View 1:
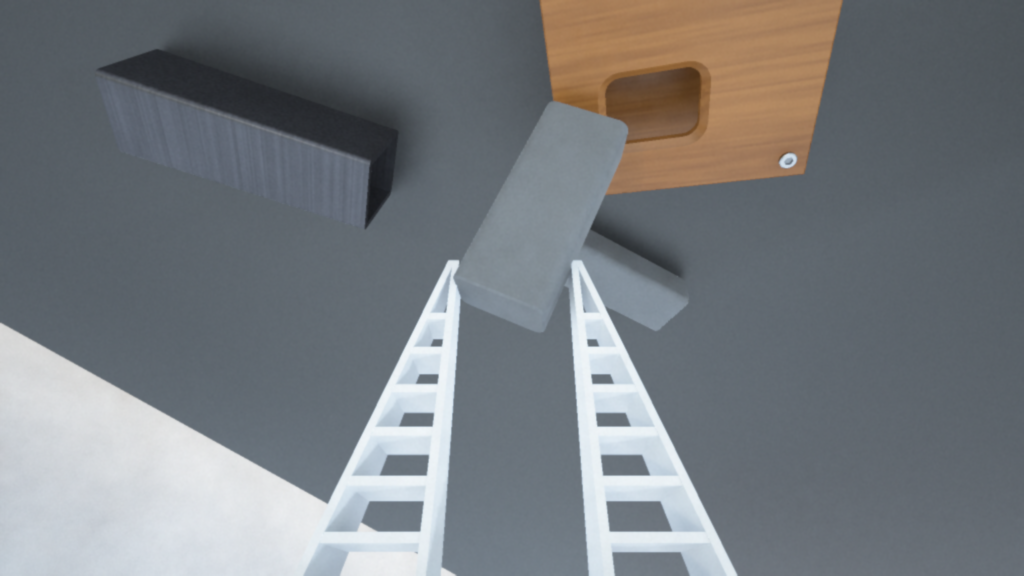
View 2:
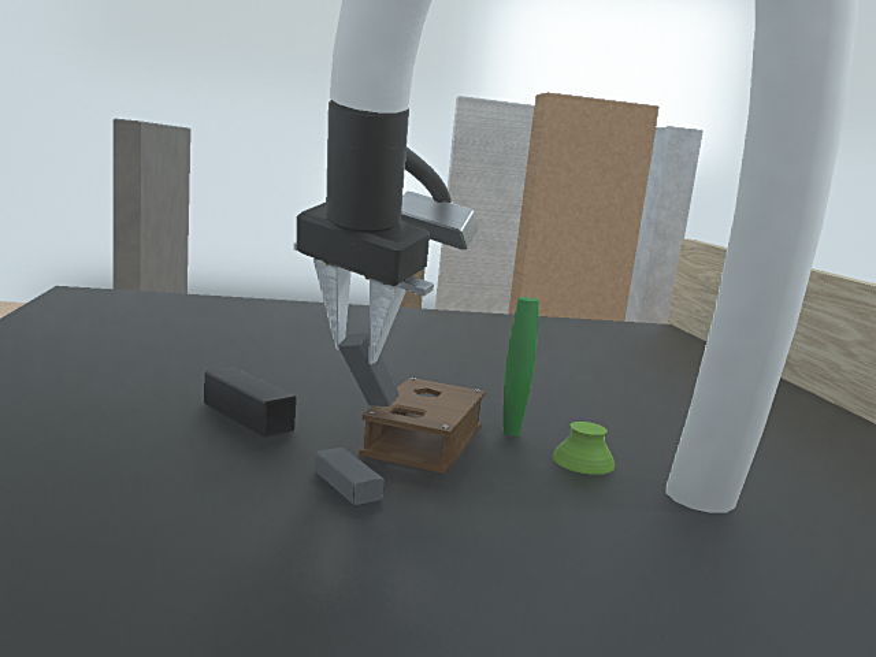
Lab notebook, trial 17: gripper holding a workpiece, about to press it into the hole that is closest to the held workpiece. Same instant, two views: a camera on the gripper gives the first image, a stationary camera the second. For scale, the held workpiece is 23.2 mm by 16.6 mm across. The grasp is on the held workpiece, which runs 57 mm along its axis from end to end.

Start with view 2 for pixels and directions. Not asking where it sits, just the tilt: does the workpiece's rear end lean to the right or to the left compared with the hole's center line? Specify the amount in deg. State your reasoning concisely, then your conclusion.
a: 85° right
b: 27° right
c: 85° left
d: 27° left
Tip at (384, 399)
50 mm back along its center line: (357, 347)
If it were straight, that would be at (389, 337)
The difference has a component of 30.6 px to the left
At about 1.33 px/mm, that's 30.6 / 1.33 = 23.0 mm
Its rear end leans asin(23.0 / 50) = 27° that way, so its tip points to the right
=> d
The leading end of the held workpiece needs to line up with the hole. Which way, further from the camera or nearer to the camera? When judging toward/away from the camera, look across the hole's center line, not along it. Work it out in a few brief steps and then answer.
View 2: tip at (384, 399), hole at (406, 411)
View 1: tip at (585, 131), hole at (652, 110)
Let g be the gap along the axis, d the offset away from view 2's camera, and s the offset to the right in view 2
s ≈ -18.1 mm
In view 2 it looks 7.0 mm out along the axis: 0.94 g + 0.33 d + 0.01 s = 7.0
In view 1 it looks -1.1 mm out along the axis: 0.34 g - 0.94 d - 0.07 s = -1.1
Solving: g = 6.0 mm, d = 4.7 mm
=> Nearer
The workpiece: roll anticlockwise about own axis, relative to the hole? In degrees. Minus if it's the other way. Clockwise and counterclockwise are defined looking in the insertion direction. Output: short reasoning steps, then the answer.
Across its tip, its midline runs from (379, 406) to (389, 393)
Matched to the hole, that would run from (381, 405) to (387, 393)
So it's rolled about 16° clockwise
=> -16
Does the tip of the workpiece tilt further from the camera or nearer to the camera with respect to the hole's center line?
Further
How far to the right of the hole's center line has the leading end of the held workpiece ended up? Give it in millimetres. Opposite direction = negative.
-18.1
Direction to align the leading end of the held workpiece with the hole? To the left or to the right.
Right
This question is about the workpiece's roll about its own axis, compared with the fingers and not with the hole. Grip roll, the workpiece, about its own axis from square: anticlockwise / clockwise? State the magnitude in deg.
Anticlockwise, 3°
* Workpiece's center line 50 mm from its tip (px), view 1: (511, 281)
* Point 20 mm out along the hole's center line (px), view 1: (660, 138)
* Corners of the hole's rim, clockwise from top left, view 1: (604, 82), (704, 66), (699, 137), (608, 149)
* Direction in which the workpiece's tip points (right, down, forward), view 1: [0.41, -0.84, 0.34]
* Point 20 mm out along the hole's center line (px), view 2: (409, 386)
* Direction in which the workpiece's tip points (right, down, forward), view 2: [0.37, 0.82, 0.44]
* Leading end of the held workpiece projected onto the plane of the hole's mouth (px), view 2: (383, 407)
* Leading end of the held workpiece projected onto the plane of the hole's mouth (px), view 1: (585, 124)
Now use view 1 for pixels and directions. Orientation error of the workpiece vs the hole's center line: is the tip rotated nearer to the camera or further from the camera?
Nearer
